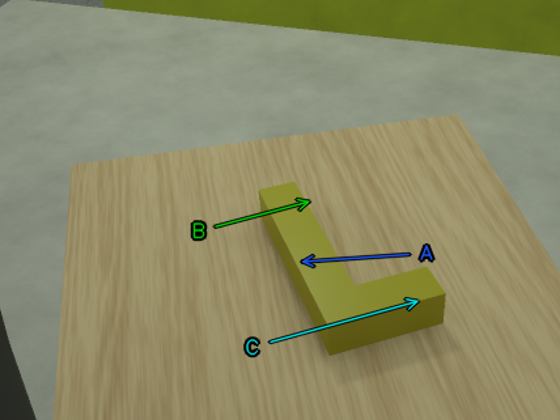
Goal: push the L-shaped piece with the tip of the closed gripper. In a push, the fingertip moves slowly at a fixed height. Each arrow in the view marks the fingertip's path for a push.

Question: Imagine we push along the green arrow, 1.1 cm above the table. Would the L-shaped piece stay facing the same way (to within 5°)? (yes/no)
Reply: no

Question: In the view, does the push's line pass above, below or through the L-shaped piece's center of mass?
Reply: Above it

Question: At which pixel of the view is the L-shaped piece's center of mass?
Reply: [331, 271]

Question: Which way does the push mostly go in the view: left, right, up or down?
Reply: right

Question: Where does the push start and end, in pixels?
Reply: From [215, 226] to [308, 201]
